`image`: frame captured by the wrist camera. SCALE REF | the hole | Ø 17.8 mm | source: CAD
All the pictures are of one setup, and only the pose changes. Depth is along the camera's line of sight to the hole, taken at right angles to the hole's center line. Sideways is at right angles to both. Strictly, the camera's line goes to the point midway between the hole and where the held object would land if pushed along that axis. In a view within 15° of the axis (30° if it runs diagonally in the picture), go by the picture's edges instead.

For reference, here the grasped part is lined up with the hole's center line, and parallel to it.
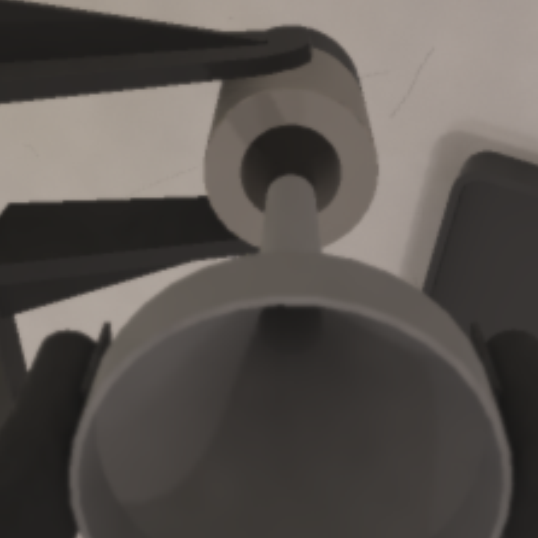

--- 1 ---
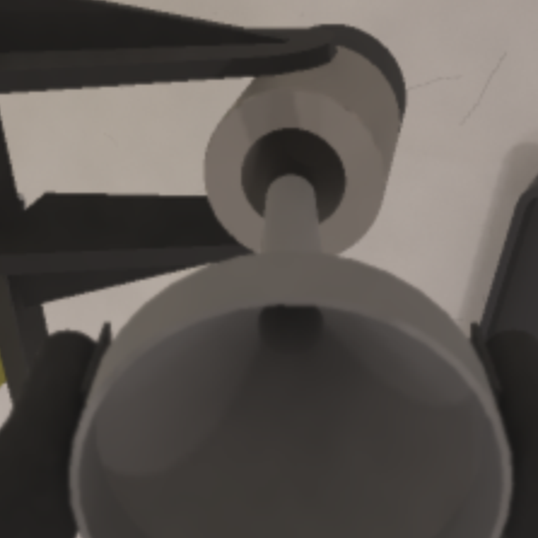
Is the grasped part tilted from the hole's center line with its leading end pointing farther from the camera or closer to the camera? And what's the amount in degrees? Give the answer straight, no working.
4° farther

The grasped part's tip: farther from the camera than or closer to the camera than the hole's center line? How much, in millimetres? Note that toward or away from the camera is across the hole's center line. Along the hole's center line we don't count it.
1.9 mm farther

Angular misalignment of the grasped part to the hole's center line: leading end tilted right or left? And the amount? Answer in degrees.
9° left

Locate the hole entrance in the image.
(292, 179)

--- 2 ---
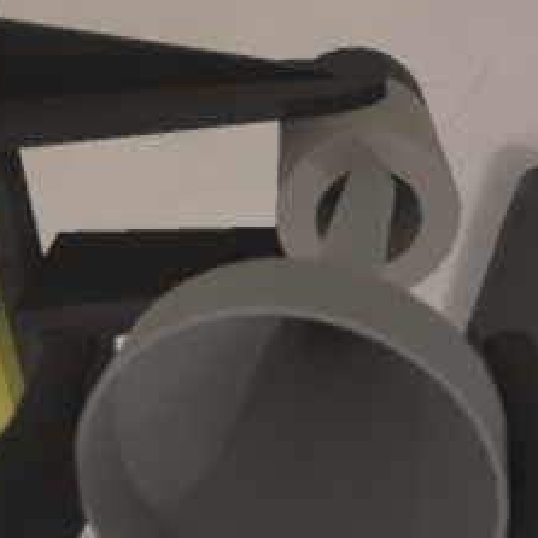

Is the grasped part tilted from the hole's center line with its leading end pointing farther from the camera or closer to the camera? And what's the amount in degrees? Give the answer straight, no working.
2° farther

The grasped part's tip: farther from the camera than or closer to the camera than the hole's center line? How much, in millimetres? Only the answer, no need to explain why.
5.6 mm closer

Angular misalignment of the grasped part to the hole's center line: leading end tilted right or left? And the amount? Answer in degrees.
9° right

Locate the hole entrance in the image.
(368, 219)

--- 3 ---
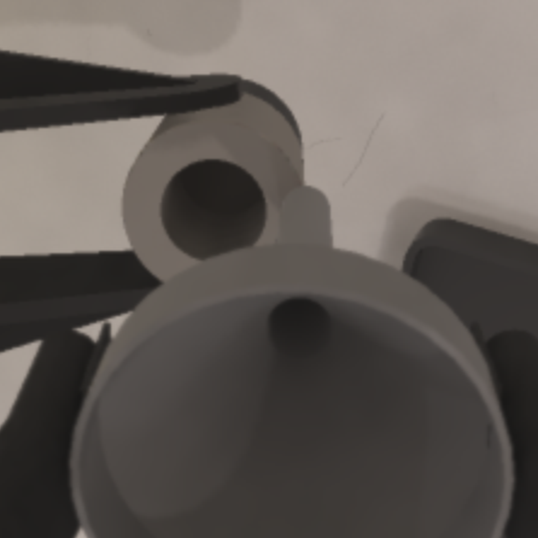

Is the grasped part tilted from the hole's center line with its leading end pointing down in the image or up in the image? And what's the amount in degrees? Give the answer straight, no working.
5° up

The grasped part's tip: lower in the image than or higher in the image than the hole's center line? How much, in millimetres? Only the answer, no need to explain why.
0.7 mm higher

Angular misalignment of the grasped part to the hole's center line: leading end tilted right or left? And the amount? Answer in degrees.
2° right

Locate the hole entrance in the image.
(213, 211)

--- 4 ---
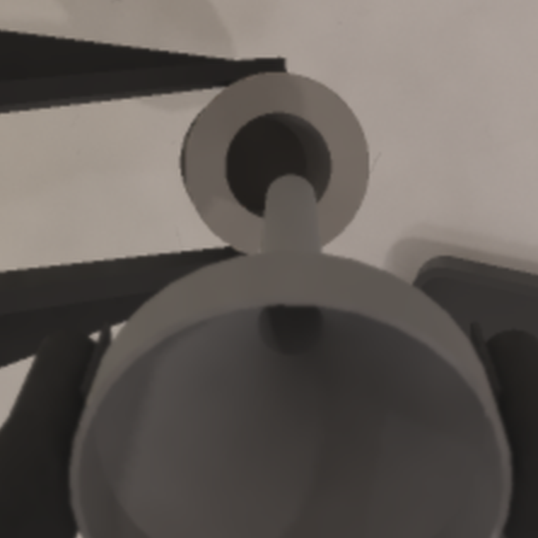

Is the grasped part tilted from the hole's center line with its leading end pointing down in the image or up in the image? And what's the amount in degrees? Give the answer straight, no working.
18° up

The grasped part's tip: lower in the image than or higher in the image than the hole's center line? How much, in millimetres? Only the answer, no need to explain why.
5.1 mm lower

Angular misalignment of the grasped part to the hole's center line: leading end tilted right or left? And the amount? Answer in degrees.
6° right

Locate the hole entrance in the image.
(278, 166)

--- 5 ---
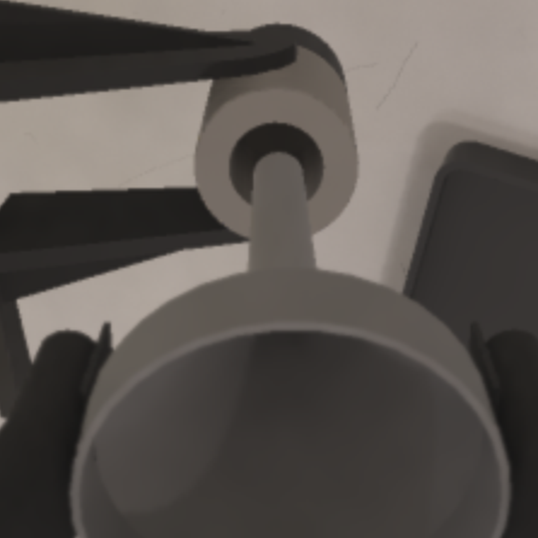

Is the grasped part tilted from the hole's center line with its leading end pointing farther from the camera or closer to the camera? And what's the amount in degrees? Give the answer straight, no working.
3° closer

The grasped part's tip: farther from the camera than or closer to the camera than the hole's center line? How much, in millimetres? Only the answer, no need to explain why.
7.5 mm closer

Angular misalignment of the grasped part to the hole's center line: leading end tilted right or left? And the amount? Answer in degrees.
2° left

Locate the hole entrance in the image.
(276, 168)

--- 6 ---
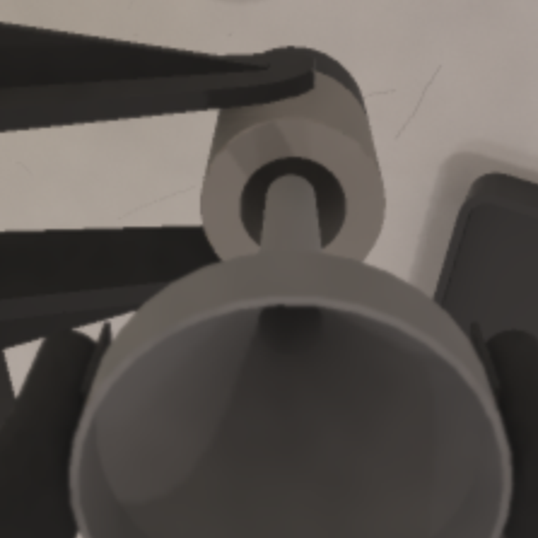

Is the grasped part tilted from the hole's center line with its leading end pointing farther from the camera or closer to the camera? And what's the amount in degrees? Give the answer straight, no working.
0°

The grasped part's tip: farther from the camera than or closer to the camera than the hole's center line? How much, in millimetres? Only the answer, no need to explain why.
1.8 mm closer

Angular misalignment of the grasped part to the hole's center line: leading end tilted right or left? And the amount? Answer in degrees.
0°

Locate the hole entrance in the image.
(292, 208)

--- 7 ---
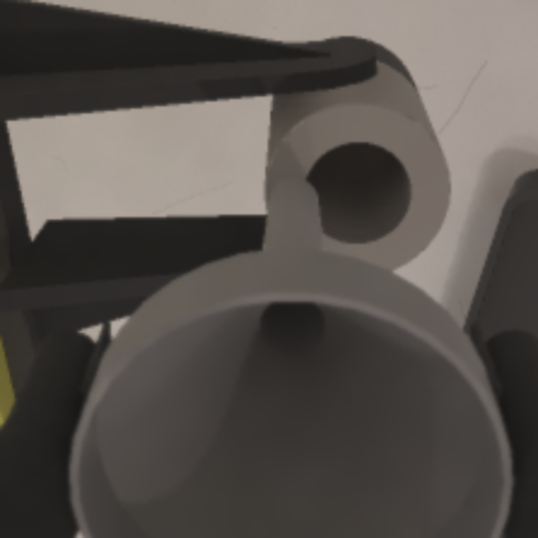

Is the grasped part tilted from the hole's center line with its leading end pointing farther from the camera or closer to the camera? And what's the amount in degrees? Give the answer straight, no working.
0°

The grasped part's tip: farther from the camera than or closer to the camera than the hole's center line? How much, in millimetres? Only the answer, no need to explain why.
0.4 mm farther

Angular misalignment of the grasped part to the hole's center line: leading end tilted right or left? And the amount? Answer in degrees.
0°

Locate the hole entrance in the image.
(357, 194)
